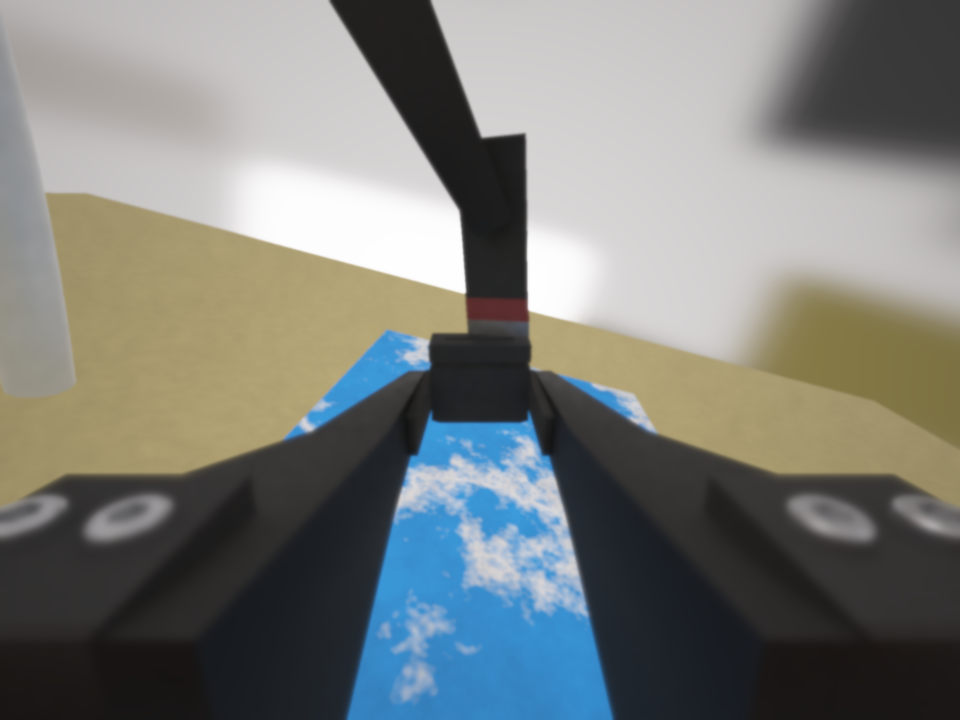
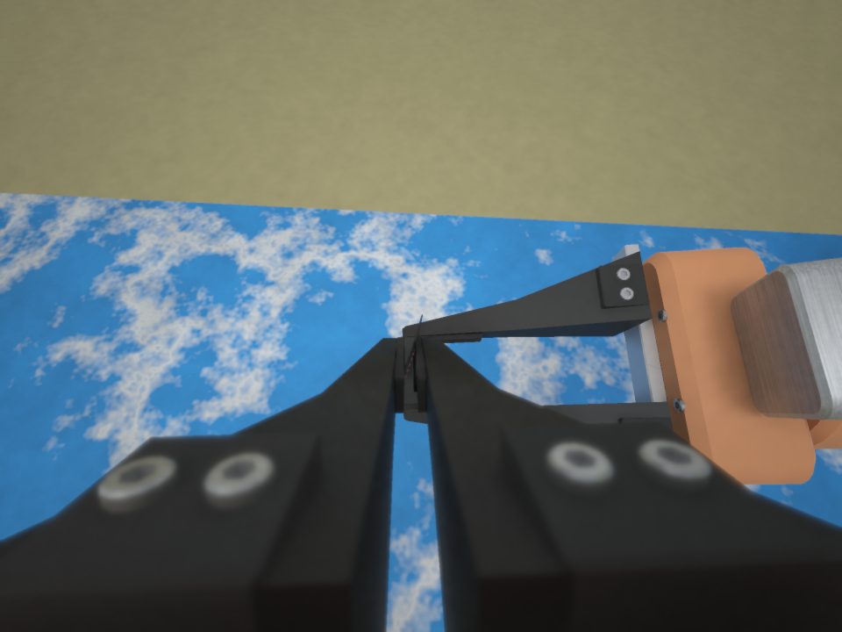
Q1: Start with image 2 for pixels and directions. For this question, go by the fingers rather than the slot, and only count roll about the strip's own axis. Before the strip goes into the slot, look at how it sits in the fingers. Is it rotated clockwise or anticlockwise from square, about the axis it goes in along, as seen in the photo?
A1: It's rotated clockwise from square.
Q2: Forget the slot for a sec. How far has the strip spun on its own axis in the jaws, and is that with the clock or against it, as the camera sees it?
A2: 19 degrees with the clock
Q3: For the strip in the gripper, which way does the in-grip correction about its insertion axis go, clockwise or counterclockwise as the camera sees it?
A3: counterclockwise
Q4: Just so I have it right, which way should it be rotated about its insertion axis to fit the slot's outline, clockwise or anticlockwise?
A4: Anticlockwise
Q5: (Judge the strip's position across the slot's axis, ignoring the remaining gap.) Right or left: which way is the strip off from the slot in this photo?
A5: It's off to the left.
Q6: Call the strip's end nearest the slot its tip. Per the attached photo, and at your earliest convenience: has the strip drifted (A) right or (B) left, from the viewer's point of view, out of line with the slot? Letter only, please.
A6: B
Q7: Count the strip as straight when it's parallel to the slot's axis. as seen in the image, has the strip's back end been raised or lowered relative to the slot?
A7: it's been lowered.
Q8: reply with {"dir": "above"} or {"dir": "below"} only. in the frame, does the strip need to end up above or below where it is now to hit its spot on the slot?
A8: {"dir": "below"}
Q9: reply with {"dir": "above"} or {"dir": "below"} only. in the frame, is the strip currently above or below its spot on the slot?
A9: {"dir": "above"}
